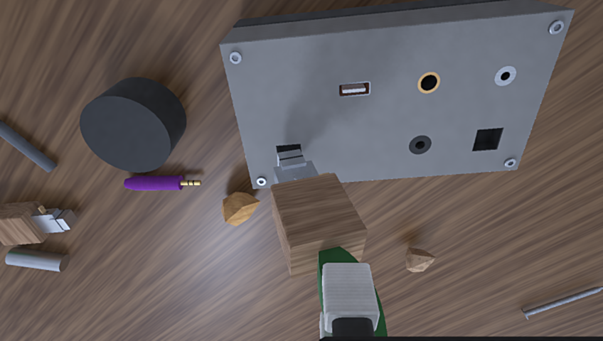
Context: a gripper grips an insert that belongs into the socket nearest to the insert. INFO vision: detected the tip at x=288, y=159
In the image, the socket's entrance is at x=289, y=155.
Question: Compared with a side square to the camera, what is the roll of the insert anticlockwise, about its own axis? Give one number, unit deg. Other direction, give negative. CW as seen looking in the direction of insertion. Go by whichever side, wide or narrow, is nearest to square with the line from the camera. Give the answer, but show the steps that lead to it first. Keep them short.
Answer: Across its tip, its midline runs from x=277, y=161 to x=298, y=157
Square to the camera, that would run from x=278, y=163 to x=298, y=155
So it's rolled about 17° clockwise
Final answer: -17
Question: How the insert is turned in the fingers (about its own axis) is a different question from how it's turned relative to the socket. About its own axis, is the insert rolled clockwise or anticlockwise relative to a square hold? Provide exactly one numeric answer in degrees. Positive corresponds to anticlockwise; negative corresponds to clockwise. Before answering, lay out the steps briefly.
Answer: Across its tip, its midline runs from x=277, y=161 to x=298, y=157
Square in the fingers, that would run from x=277, y=161 to x=298, y=158
So it's rolled about 1° anticlockwise
Final answer: 1
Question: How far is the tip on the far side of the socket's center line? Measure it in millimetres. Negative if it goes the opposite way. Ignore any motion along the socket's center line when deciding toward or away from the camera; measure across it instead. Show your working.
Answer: Tip at x=288, y=159, socket at x=289, y=155
Gap along the axis ≈ 6.4 mm
Pushed straight in, it lands at x=289, y=152
Its miss has a component of 2.7 px nearer to the camera
Scale that way ≈ 1.77 px/mm
Offset = 2.7 / 1.77 = 1.5 mm
Final answer: -1.5
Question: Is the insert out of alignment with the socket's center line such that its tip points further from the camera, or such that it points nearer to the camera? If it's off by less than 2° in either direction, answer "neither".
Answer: nearer
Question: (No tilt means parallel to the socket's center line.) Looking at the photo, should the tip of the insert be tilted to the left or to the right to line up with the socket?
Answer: To the right.
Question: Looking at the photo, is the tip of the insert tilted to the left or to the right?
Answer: To the left.
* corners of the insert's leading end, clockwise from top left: x=277, y=152, x=299, y=149, x=298, y=166, x=278, y=169
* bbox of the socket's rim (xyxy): [276, 144, 302, 165]
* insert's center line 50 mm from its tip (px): x=325, y=246
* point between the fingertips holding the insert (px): x=342, y=296
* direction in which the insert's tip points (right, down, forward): [-0.29, -0.63, 0.72]
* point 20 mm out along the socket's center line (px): x=287, y=180
